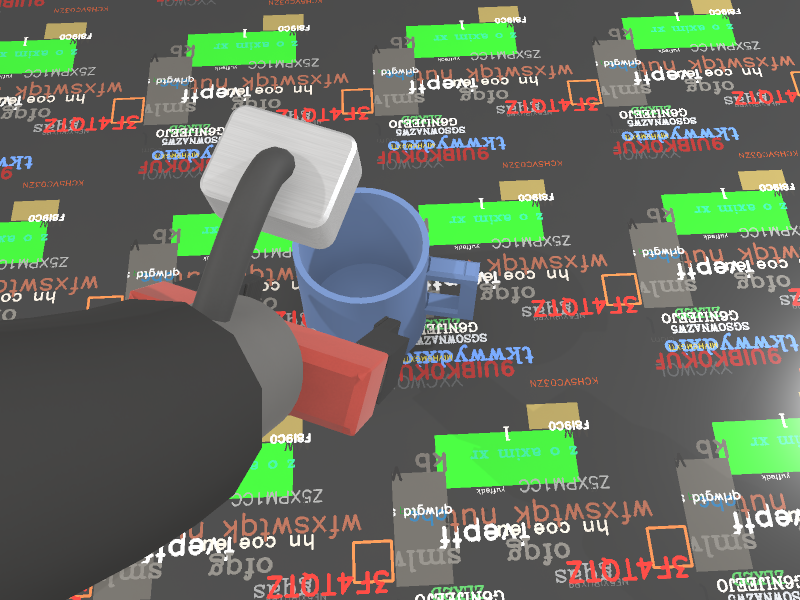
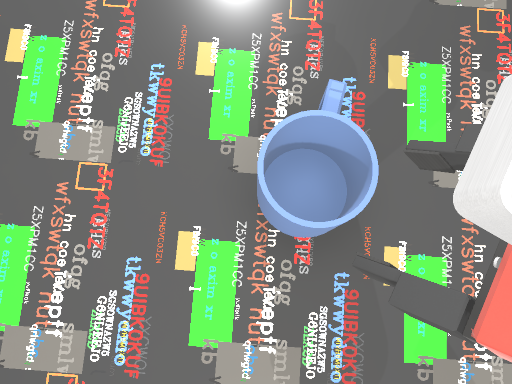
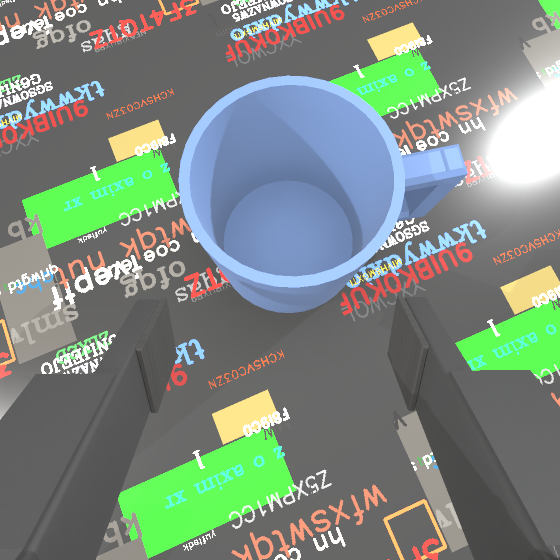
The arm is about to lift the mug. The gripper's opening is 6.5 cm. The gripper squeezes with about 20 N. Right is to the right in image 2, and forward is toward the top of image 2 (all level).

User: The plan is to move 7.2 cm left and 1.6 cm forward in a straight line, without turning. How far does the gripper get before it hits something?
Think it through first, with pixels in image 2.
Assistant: Path of the gripper's tip: (389, 208) to (267, 181)
Height above the table: 7.9 cm to 7.9 cm
After 2.4 cm, a finger hits the mug at (375, 153).
Answer: About 2.4 cm
